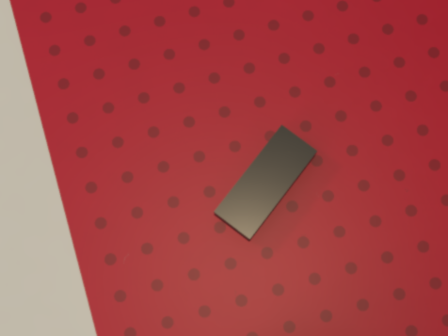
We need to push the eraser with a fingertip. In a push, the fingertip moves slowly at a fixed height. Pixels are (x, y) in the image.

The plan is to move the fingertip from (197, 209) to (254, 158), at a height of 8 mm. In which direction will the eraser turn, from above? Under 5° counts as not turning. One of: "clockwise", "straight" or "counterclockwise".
straight
